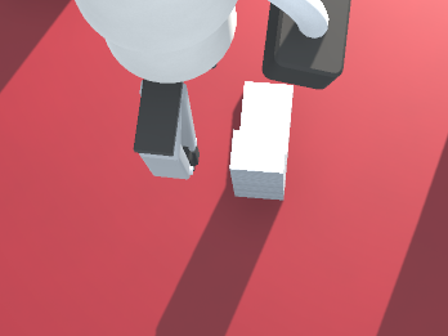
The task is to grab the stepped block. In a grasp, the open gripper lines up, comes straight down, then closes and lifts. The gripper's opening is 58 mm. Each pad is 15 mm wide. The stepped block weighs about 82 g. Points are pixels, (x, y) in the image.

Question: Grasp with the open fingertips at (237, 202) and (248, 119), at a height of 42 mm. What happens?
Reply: It's held firmly, and lifts cleanly.
